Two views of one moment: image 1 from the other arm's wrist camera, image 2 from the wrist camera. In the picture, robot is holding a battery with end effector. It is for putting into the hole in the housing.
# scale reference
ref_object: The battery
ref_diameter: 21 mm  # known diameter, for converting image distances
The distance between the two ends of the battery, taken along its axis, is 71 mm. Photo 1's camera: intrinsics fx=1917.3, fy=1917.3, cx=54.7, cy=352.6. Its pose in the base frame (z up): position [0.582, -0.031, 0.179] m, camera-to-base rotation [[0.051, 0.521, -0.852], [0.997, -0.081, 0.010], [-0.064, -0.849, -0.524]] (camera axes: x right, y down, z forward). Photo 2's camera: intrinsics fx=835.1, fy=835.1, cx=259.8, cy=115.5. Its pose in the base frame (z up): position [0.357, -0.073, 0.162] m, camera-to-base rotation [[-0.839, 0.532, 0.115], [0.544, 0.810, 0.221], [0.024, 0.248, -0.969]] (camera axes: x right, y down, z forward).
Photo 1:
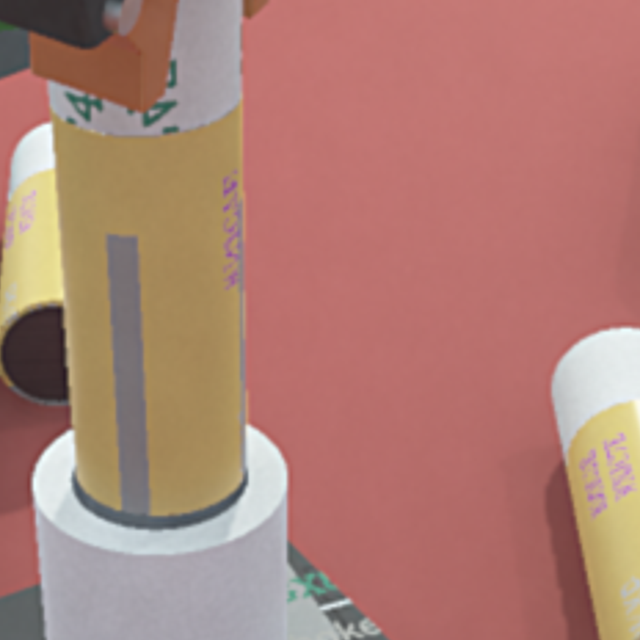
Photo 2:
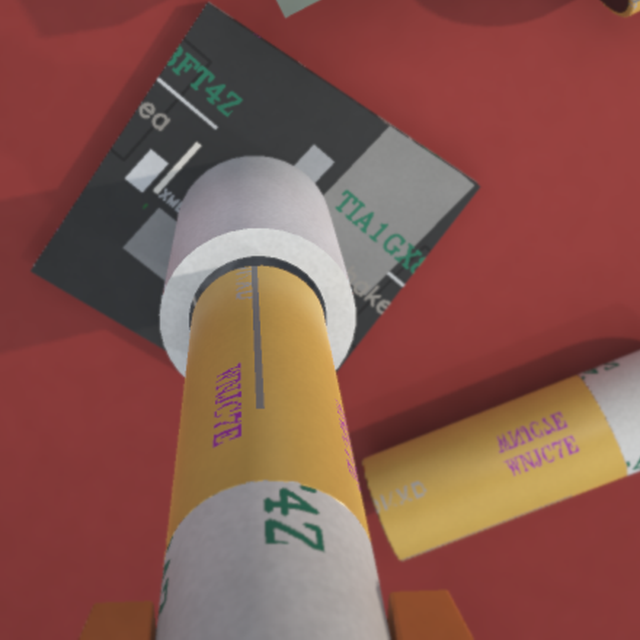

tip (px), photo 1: [161, 467]
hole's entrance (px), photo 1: [159, 476]
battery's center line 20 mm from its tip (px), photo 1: [155, 327]
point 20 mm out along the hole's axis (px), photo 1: [153, 338]
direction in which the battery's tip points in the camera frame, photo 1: [0.06, 0.85, 0.52]
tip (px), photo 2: [258, 326]
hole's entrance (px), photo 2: [257, 319]
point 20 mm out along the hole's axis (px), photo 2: [261, 391]
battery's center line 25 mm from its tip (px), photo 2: [262, 422]
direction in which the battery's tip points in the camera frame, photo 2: [-0.02, -0.25, 0.97]
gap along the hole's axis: 1.5 mm
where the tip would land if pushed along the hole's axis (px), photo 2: [257, 321]
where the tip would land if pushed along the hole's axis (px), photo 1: [161, 477]
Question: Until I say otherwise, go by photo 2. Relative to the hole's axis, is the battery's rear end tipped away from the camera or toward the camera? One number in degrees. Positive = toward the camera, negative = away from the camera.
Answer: 0
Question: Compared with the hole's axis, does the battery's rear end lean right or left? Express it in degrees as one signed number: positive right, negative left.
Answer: 0
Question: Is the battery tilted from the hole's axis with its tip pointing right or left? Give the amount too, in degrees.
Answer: 0°
